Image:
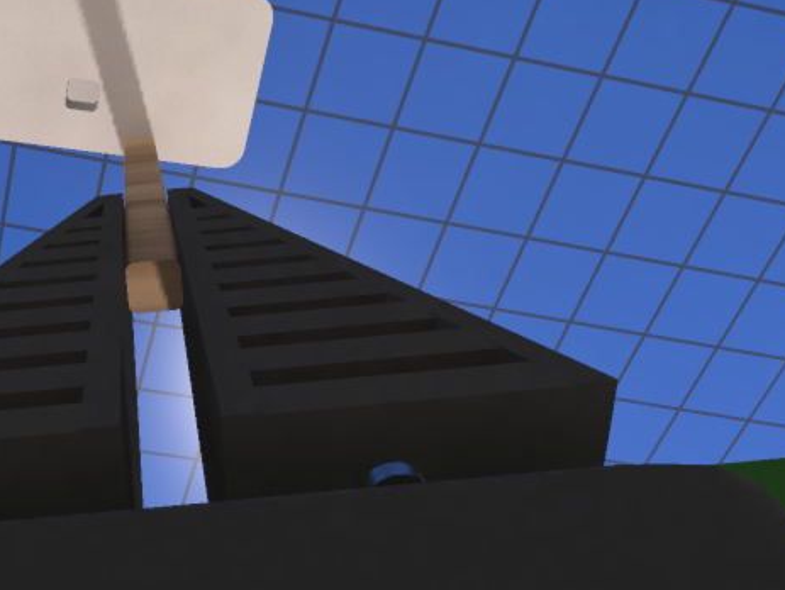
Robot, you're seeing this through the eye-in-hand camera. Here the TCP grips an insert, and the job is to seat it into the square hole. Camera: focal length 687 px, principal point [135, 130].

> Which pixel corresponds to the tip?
[140, 153]

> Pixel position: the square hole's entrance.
[82, 94]

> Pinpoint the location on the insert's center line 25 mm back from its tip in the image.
[142, 178]

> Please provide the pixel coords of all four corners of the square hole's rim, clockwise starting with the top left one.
[68, 77], [100, 81], [96, 112], [64, 108]

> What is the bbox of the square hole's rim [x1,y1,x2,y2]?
[64, 77, 100, 112]

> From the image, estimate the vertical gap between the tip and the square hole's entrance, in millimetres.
0.8

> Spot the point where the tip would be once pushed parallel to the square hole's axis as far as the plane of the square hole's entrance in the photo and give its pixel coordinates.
[140, 151]

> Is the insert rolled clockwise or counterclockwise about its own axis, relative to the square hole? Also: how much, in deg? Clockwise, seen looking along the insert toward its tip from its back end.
13 deg counterclockwise

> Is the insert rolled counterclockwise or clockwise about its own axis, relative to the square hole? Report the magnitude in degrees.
13 deg counterclockwise

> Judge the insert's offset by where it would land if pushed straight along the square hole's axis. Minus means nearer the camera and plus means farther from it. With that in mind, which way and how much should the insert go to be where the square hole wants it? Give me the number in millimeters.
-15.9 mm

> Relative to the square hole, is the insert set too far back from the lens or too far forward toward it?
Too far back from the lens, 15.9 mm.

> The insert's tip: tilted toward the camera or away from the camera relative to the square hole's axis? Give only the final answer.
Away

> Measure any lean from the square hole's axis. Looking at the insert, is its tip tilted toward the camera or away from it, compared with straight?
away

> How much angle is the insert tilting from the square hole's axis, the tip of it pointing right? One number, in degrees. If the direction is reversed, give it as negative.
0
